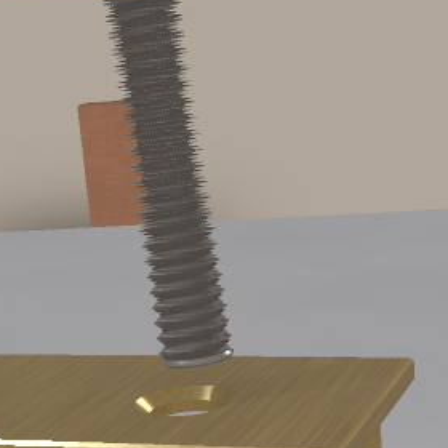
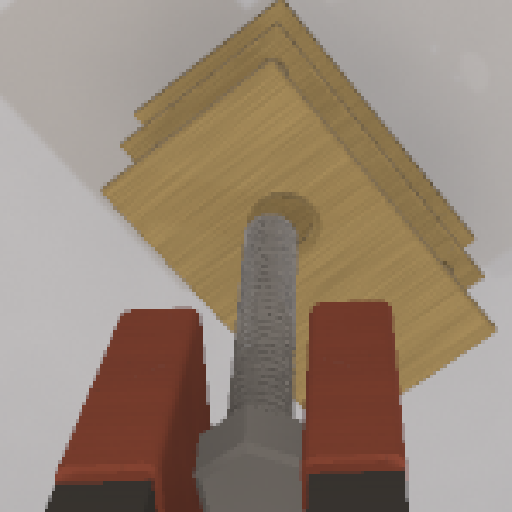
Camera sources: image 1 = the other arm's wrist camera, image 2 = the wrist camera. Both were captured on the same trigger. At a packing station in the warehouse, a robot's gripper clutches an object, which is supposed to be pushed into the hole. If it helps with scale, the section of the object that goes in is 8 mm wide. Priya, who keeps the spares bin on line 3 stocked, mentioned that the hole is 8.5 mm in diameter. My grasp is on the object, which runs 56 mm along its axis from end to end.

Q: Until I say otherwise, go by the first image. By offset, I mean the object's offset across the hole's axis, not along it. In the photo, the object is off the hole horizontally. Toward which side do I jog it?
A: The left side
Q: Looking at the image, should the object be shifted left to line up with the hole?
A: Yes
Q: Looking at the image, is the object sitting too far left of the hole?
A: No
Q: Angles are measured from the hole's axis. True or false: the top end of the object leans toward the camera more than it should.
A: False
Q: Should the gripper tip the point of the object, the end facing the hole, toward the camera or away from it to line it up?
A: Away from it
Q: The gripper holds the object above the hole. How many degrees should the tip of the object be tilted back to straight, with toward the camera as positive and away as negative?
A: -4°
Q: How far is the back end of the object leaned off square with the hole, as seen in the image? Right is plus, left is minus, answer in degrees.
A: -3°
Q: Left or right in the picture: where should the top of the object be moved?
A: Right
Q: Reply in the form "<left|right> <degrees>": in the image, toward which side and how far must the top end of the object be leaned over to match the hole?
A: right 3
